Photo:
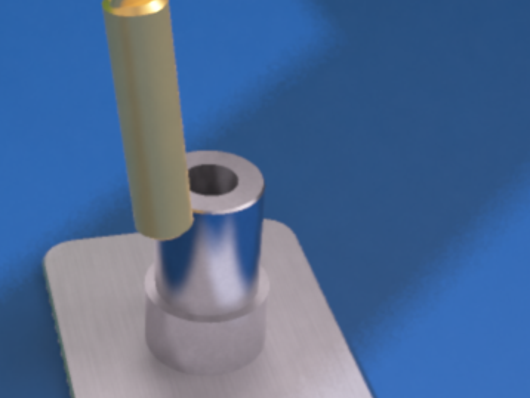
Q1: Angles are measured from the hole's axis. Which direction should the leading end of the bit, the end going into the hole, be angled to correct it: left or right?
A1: left

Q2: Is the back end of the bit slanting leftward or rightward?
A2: It slants leftward.

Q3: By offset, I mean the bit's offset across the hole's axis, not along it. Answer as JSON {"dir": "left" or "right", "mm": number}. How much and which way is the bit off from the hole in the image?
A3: {"dir": "left", "mm": 7.7}

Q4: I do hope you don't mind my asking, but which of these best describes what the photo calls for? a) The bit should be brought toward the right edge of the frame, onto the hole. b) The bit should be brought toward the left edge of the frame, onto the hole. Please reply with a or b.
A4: a

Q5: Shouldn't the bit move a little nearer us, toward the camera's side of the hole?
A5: No

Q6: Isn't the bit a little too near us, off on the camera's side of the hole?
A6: Yes

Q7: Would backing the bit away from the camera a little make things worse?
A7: No
